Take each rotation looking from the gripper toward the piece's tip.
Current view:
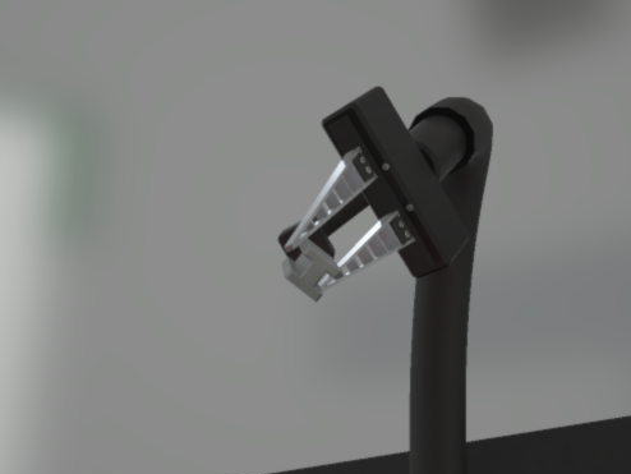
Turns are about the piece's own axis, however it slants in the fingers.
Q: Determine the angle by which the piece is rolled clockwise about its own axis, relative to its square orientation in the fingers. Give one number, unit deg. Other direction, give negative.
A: 20
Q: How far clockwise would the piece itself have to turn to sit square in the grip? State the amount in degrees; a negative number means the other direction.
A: -20
